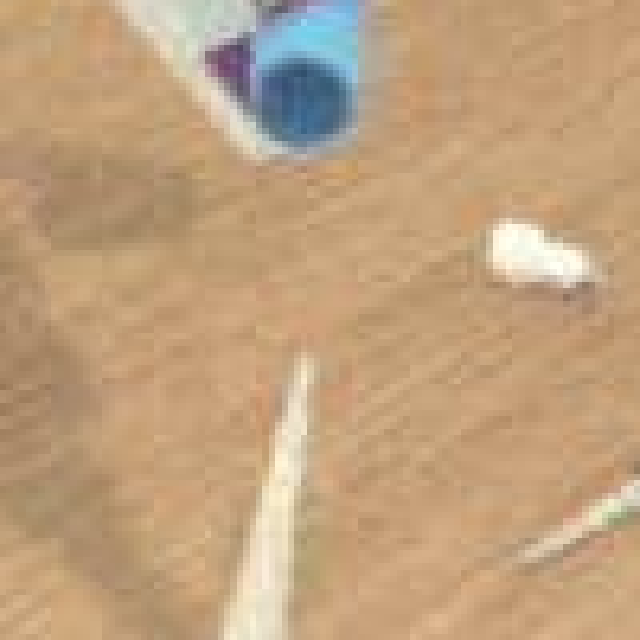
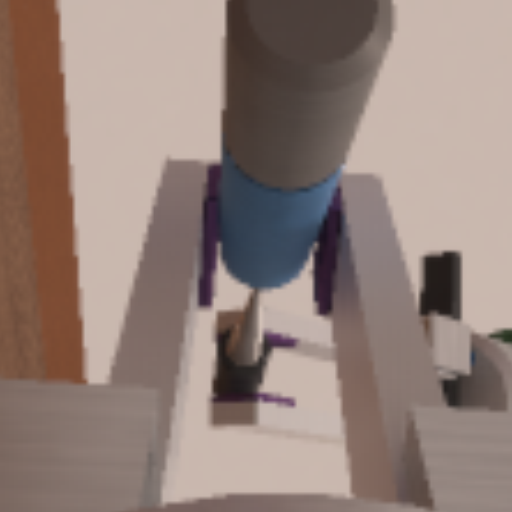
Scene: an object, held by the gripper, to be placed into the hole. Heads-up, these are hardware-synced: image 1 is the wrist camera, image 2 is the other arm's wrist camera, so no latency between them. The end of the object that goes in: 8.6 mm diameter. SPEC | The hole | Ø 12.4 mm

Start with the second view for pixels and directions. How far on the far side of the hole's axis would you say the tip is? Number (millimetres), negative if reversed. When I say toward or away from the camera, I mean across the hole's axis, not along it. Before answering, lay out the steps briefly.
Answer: The second view: tip at [258, 286], hole at [264, 244]
The first view: tip at [307, 360], hole at [301, 104]
Let g be the gap along the axis, d the offset away from the second view's camera, and s the offset to the right in the second view
s ≈ 0.4 mm
In the second view it looks 8.6 mm out along the axis: 0.26 g - 0.97 d = 8.6
In the first view it looks 28.3 mm out along the axis: 0.63 g - 0.06 d - 0.77 s = 28.3
Solving: g = 45.7 mm, d = 3.4 mm
Answer: 3.4
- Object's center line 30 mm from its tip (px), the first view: [268, 558]
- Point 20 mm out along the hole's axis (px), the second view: [259, 272]
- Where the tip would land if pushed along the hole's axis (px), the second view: [270, 226]
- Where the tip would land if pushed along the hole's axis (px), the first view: [325, 102]
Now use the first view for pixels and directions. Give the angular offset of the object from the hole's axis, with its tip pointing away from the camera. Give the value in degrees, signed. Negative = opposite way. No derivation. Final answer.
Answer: -1
